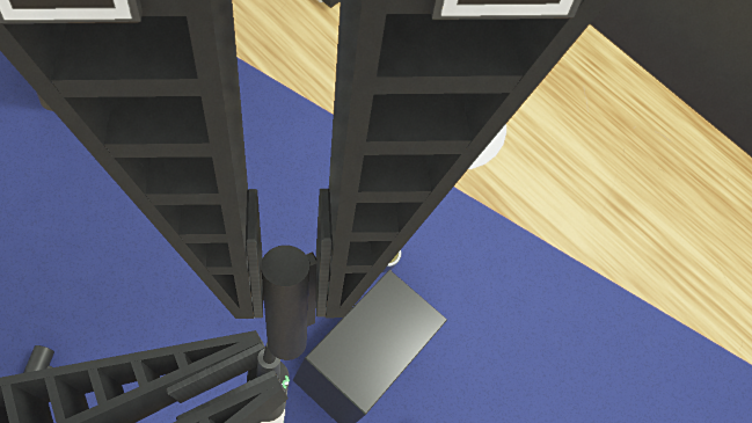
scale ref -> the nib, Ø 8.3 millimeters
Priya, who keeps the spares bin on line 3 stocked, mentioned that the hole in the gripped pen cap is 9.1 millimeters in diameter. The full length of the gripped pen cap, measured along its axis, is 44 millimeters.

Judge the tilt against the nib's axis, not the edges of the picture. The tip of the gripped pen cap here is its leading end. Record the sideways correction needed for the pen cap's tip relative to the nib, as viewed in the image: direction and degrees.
Left, 3°
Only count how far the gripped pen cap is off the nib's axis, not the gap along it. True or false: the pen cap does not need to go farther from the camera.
False
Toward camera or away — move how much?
4 mm away from the camera.
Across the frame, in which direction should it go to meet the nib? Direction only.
left
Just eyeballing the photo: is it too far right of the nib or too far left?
It's too far right.
